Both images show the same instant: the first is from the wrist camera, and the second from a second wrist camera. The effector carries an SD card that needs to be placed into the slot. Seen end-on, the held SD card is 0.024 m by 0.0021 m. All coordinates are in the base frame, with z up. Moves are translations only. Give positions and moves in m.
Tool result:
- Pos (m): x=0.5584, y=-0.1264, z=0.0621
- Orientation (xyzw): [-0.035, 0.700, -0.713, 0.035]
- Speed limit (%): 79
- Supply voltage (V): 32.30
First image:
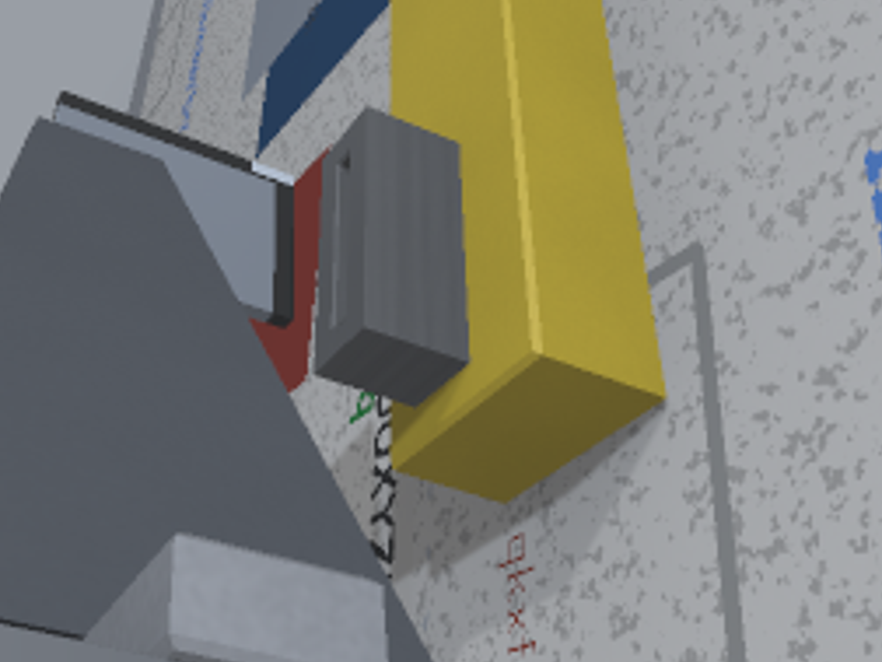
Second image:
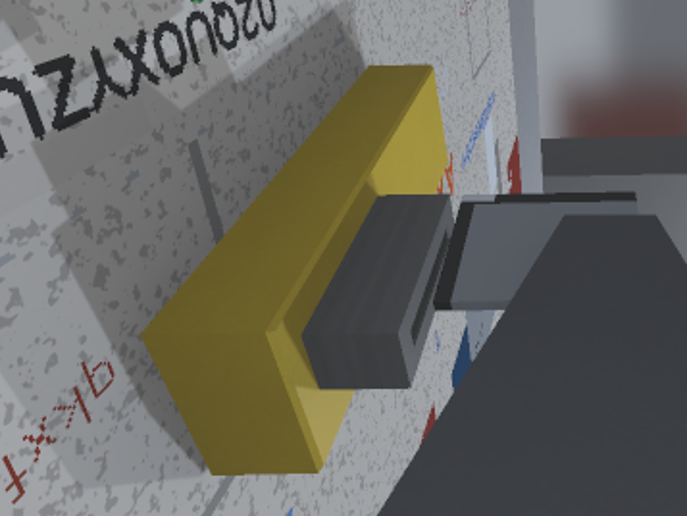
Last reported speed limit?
79%
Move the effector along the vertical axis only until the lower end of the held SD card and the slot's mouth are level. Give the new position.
x=0.5584, y=-0.1264, z=0.0585
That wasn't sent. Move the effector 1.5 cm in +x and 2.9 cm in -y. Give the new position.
x=0.5734, y=-0.1554, z=0.0621
